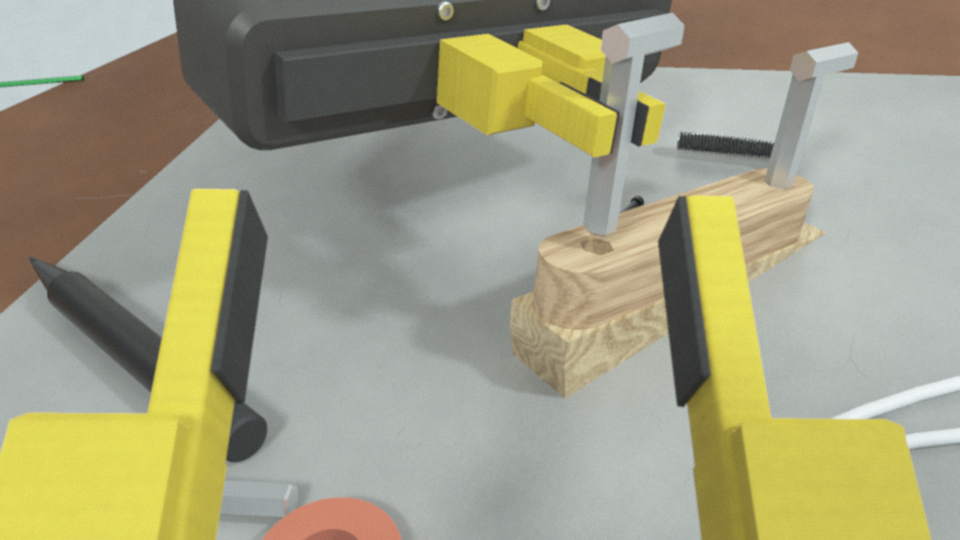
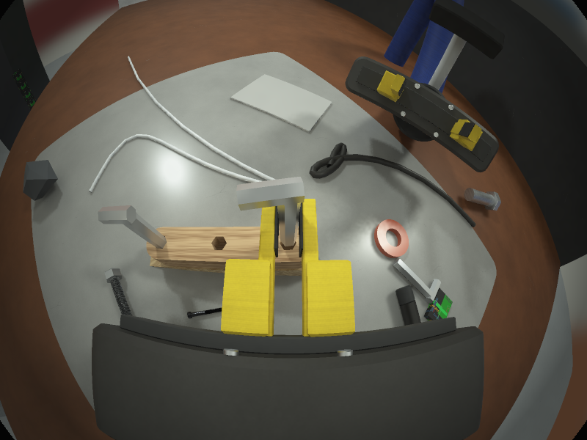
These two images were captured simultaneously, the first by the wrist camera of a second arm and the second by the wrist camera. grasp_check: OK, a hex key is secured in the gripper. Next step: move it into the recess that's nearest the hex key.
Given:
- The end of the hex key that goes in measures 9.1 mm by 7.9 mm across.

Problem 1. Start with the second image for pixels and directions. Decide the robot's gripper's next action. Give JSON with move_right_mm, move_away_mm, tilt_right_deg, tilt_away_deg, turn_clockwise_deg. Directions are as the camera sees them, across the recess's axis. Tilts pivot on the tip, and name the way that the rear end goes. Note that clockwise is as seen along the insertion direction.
{"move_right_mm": -0.2, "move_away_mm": -0.1, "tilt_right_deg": 0, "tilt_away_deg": 1, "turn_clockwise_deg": 8}
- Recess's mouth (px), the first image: [596, 246]
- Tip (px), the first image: [599, 229]
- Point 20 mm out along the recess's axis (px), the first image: [607, 179]
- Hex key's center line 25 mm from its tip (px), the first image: [612, 141]
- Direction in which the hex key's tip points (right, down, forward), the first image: [-0.05, 0.86, 0.51]
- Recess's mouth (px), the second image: [288, 242]
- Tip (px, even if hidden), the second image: [288, 239]
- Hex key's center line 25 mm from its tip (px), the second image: [288, 221]
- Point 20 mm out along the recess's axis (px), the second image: [288, 229]
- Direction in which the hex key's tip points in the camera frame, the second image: [-0.03, 0.41, 0.91]
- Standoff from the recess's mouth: 5 mm
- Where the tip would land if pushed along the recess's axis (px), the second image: [288, 242]
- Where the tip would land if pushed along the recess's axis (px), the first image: [596, 246]
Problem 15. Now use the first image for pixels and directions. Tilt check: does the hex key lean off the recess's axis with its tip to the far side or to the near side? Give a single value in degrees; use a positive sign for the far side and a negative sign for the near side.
-0.6
